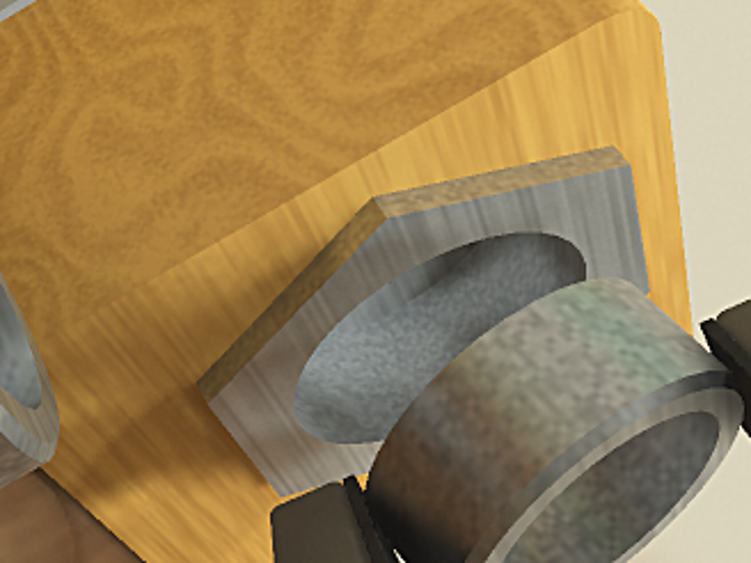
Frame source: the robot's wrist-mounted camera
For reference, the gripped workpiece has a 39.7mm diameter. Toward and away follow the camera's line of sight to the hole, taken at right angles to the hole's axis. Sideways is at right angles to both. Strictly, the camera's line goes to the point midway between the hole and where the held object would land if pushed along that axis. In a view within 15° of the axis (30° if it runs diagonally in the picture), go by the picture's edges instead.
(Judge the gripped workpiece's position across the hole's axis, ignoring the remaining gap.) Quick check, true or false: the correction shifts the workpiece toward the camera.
False
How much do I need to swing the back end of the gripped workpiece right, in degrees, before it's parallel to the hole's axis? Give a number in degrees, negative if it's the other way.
-9
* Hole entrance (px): (441, 344)
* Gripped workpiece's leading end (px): (507, 410)
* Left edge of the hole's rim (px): (304, 429)
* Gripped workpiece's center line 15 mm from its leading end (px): (604, 513)
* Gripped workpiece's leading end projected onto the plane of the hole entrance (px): (418, 281)
